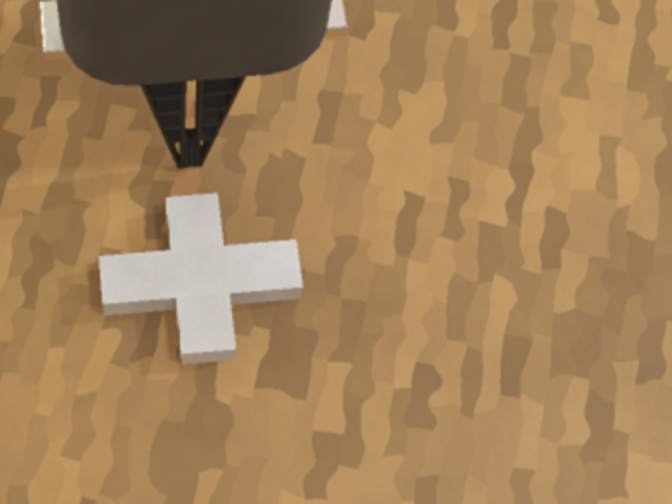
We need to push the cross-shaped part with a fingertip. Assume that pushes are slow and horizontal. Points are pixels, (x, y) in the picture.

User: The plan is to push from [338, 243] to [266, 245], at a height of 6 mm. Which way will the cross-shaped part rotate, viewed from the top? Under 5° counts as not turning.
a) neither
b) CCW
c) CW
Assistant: b

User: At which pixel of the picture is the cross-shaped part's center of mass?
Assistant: [200, 277]
